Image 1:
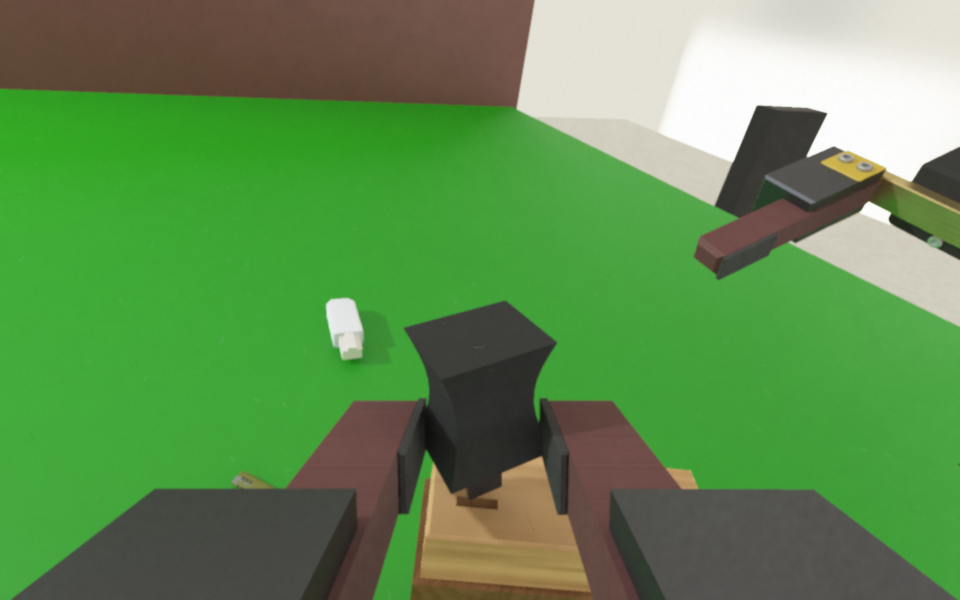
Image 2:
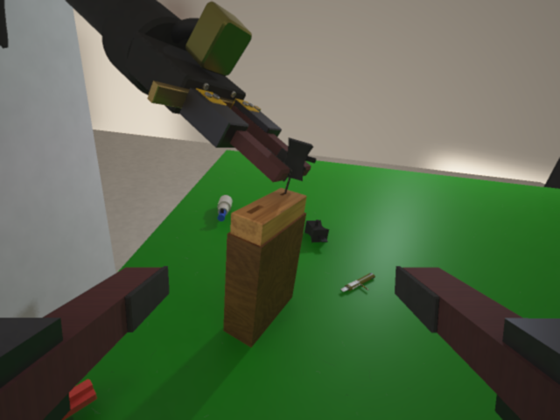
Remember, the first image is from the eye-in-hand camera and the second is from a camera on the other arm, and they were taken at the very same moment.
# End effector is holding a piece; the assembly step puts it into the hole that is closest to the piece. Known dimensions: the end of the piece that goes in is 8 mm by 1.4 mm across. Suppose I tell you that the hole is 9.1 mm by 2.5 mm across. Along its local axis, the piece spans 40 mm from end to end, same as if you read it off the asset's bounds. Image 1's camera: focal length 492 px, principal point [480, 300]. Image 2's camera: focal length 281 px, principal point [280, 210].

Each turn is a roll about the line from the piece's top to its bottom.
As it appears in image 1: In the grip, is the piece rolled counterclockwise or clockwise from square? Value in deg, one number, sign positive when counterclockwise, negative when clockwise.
+27
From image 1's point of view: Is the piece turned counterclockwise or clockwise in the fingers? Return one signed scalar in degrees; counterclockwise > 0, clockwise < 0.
+27
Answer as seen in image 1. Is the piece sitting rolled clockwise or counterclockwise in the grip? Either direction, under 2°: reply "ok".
counterclockwise
